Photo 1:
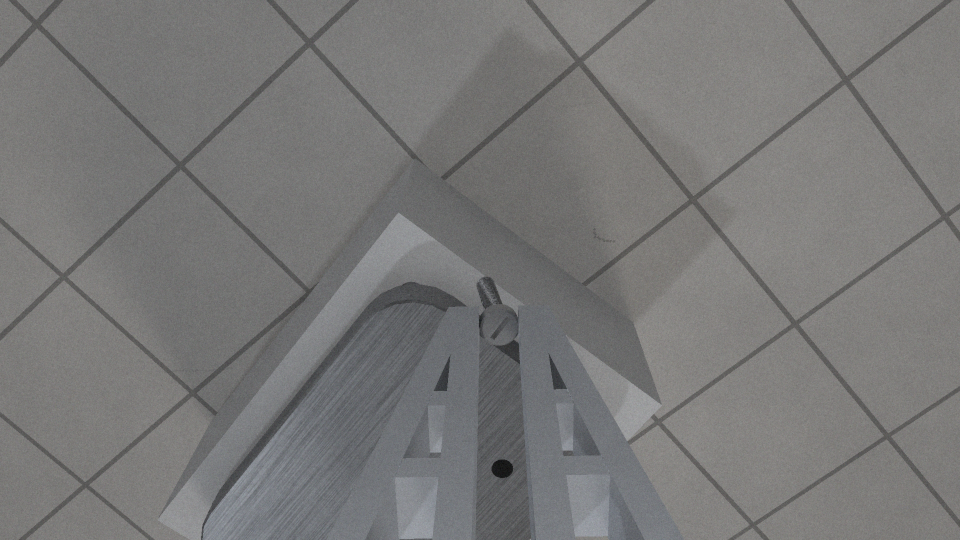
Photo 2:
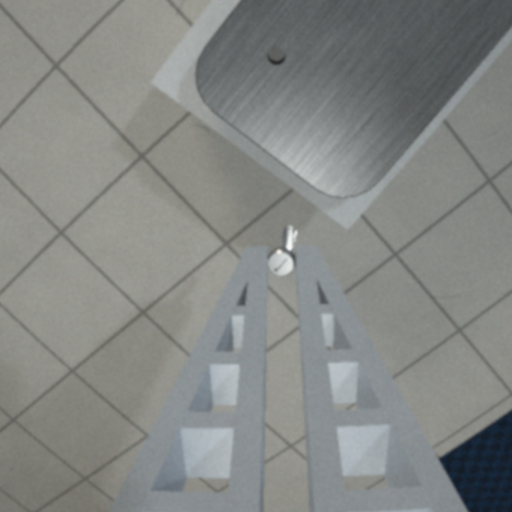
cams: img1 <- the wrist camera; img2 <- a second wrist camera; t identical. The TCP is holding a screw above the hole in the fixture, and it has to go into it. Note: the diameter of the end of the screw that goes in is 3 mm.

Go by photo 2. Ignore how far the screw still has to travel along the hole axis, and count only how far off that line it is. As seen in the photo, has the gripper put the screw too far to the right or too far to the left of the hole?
It has put it too far to the right.
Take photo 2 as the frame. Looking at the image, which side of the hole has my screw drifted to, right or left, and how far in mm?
Right, 3 mm
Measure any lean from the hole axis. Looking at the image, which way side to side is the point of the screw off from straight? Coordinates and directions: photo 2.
Right
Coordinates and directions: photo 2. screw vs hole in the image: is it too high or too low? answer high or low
low
